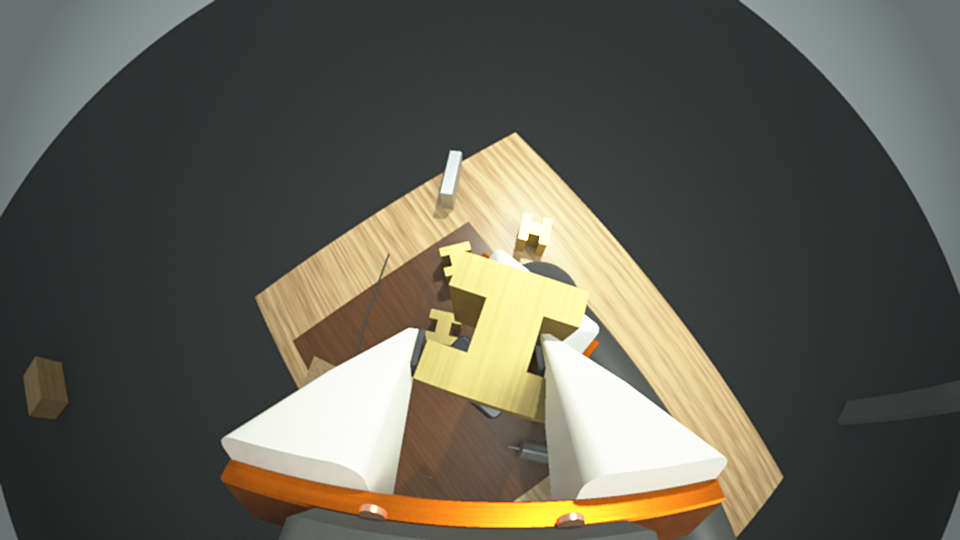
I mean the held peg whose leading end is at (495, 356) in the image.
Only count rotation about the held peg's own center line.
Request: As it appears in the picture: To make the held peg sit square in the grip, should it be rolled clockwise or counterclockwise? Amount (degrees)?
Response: Counterclockwise, 17 degrees
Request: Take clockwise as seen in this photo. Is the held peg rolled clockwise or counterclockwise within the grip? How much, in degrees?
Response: Clockwise, 17 degrees
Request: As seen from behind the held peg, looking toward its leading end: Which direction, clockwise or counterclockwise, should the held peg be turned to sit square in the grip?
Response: Counterclockwise
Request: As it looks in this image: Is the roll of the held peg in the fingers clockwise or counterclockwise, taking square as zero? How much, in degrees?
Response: Clockwise, 17 degrees
